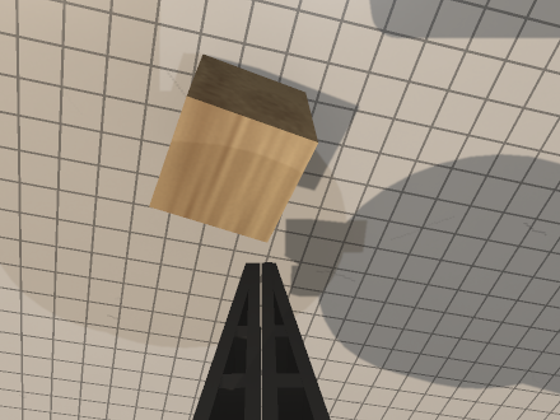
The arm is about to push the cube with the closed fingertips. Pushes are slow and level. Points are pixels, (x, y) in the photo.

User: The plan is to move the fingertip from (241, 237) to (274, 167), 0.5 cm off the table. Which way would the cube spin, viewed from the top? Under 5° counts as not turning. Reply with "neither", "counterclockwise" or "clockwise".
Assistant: counterclockwise
